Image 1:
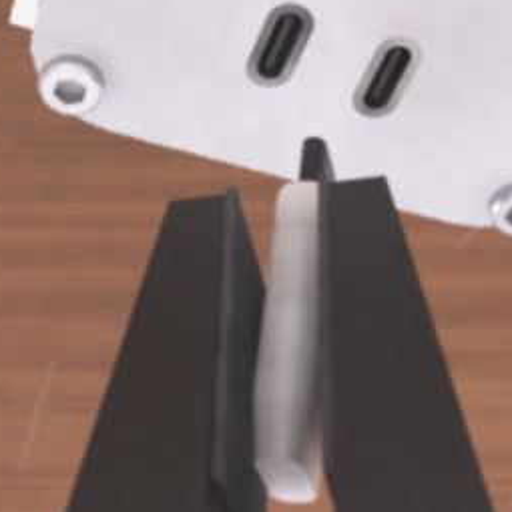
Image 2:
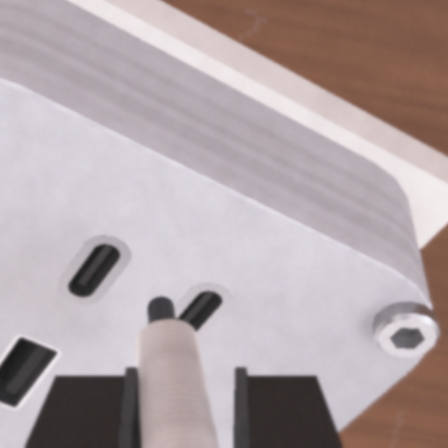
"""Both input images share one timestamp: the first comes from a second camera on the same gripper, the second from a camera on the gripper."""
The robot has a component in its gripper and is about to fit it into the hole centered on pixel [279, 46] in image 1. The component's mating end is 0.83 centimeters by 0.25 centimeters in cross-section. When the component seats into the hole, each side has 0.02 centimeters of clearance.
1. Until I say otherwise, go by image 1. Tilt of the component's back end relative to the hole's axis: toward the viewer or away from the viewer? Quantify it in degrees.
15 degrees away
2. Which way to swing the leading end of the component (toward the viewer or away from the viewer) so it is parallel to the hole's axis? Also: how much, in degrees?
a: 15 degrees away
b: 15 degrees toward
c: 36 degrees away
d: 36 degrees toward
a
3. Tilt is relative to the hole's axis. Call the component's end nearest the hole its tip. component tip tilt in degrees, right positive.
8
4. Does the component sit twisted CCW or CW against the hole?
It sits twisted 31° CCW.
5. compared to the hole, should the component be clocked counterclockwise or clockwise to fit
clockwise
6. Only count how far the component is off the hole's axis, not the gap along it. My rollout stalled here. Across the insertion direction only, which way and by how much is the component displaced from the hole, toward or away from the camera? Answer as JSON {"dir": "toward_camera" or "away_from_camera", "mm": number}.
{"dir": "away_from_camera", "mm": 8}
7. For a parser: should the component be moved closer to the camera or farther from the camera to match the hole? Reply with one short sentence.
It should be moved closer to the camera.
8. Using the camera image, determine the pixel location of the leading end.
(319, 158)
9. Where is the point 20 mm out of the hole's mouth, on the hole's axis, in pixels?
(284, 171)
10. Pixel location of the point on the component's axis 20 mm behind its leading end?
(301, 333)
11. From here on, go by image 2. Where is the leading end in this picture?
(161, 333)
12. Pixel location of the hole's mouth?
(194, 315)
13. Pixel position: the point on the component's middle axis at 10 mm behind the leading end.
(170, 404)
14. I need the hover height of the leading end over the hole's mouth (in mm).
9
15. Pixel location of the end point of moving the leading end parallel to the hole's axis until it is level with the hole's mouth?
(169, 261)
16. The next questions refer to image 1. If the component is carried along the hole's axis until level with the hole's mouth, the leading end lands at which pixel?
(315, 102)
